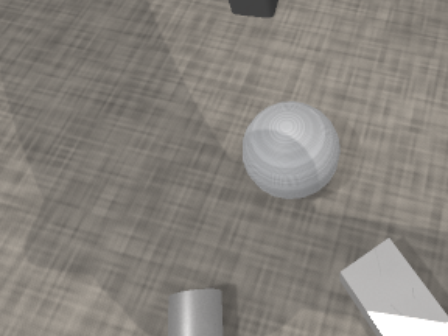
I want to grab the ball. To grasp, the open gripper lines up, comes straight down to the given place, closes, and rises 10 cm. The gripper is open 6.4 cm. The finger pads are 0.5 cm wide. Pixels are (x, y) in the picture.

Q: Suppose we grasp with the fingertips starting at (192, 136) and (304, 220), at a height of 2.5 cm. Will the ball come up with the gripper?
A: No
